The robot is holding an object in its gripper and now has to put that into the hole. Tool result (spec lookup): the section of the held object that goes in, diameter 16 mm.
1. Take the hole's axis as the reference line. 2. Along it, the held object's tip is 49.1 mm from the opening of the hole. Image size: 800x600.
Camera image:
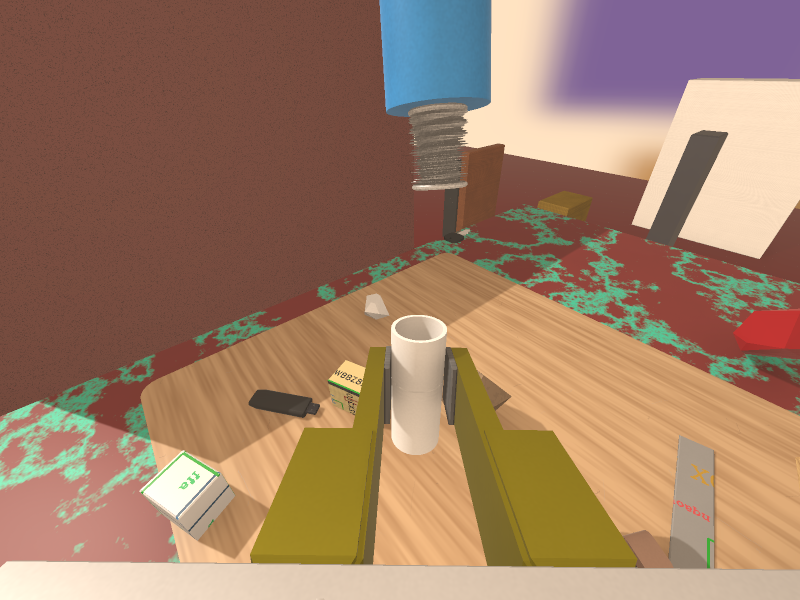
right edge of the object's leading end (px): [465, 186]
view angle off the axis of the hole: 60.2°
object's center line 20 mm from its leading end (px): [437, 106]
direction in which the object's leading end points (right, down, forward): [0.07, 0.93, 0.36]
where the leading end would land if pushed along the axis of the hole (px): [431, 337]
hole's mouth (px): [419, 327]
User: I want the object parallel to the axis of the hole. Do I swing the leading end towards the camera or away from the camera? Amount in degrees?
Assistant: 3.6° away
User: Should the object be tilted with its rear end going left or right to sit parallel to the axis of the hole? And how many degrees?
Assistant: 4.9° right
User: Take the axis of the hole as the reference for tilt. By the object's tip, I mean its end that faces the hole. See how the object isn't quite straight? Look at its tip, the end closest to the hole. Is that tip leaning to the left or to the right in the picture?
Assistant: Right
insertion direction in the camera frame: [-0.01, 0.90, 0.43]
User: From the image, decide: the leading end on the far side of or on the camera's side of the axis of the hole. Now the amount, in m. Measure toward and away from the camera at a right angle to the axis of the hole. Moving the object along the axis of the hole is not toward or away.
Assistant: 0.0066 m to the camera's side
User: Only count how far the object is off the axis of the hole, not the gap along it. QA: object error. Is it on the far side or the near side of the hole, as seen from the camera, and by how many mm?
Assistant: Near side, 6.6 mm
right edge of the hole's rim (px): [443, 329]
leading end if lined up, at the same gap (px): [424, 185]
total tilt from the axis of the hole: 6.1°
